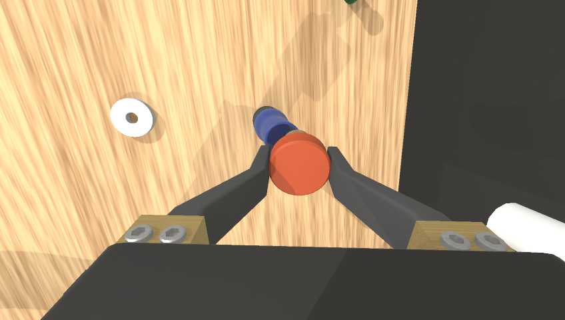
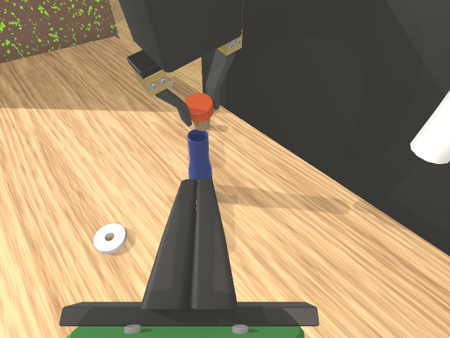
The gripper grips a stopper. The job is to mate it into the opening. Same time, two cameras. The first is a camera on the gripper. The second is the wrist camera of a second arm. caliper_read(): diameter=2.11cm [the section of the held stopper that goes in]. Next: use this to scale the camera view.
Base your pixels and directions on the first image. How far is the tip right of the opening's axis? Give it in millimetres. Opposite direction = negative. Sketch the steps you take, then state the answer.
Tip at (297, 143), opening at (283, 140)
Gap along the axis ≈ 11.8 mm
Pushed straight in, it lands at (292, 139)
Its miss has a component of 9.5 px right
Scale that way ≈ 1.5 px/mm
Offset = 9.5 / 1.5 = 6.3 mm
Answer: +6.3
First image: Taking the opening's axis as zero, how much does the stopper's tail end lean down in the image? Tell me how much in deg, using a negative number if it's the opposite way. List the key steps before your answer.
Tip at (297, 143)
30 mm back along its center line: (299, 166)
If it were straight, that would be at (311, 157)
The difference has a component of 8.8 px down in the image
At about 1.98 px/mm, that's 8.8 / 1.98 = 4.4 mm
Its tail end leans asin(4.4 / 30) = 8° that way, so its tip points up in the image
Answer: +8
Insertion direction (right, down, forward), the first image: [-0.17, -0.29, 0.94]
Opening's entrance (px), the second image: (197, 135)
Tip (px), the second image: (201, 124)
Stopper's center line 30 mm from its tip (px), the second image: (198, 105)
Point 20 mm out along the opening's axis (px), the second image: (196, 120)
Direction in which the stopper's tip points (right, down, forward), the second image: [0.03, 0.49, 0.87]
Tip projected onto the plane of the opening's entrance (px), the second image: (202, 133)
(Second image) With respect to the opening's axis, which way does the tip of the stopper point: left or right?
Right
